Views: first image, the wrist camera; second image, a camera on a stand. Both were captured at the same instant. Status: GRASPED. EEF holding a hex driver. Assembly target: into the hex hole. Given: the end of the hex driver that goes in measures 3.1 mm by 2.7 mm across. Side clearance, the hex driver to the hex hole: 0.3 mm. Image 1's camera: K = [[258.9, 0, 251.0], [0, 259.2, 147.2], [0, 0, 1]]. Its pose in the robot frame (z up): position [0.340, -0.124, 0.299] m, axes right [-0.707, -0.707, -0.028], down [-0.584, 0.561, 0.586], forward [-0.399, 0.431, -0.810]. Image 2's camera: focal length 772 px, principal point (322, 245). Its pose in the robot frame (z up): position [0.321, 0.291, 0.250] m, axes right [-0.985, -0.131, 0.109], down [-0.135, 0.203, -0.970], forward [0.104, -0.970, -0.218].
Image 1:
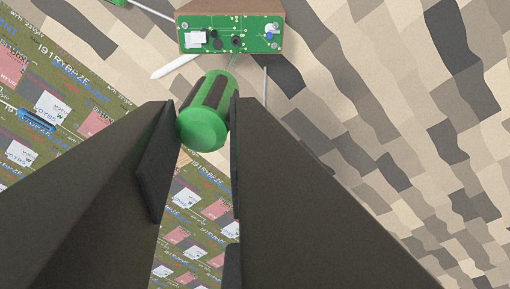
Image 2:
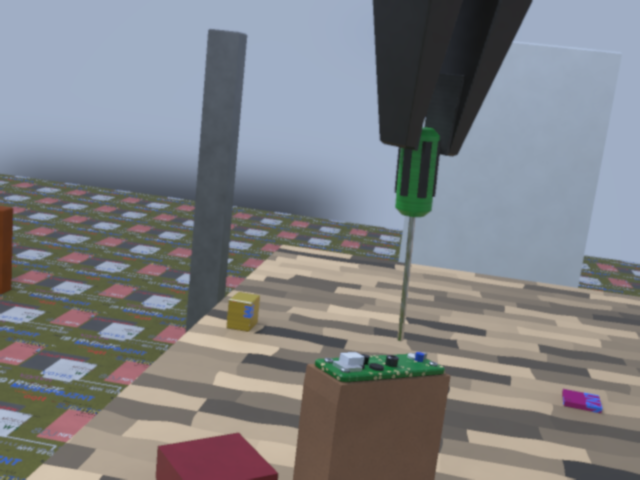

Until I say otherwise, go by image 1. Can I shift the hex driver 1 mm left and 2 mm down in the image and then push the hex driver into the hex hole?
Not yet. That move goes the wrong way. Swing the hex driver's tail end 8° right, pivoting on its tip. Move the hex driver 1 mm left and 2 mm up in the image. Then slide it straight in.

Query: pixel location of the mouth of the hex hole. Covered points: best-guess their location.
(235, 41)

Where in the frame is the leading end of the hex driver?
(237, 48)

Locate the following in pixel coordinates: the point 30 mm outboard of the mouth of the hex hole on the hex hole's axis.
(236, 54)

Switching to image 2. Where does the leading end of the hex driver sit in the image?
(400, 340)

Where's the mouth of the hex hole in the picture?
(392, 356)

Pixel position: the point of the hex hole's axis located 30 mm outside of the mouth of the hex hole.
(404, 299)

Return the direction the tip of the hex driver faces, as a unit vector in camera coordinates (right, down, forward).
[-0.07, 0.97, 0.24]

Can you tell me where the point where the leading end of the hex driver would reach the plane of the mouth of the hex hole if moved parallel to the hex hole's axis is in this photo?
(396, 357)

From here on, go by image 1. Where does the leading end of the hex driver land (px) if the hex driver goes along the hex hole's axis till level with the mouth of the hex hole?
(237, 44)

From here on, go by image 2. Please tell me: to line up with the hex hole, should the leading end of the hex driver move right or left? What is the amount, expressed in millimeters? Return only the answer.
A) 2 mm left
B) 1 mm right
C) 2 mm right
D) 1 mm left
A

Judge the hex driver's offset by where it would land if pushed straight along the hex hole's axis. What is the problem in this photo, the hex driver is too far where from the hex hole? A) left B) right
B
